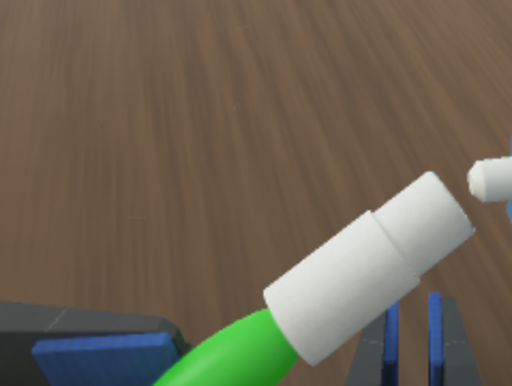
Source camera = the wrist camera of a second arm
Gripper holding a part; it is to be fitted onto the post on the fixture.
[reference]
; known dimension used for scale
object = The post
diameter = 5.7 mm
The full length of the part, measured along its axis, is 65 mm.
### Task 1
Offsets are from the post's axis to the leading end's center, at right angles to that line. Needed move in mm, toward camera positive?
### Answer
-2.9 mm
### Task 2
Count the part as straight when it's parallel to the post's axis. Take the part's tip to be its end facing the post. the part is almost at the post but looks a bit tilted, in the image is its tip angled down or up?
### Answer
its tip is angled up.
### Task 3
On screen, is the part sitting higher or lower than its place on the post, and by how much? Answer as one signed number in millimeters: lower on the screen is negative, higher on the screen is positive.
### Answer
-1.9 mm
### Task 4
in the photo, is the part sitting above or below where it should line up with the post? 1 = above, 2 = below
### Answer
2
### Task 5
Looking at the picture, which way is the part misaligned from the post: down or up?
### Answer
Down
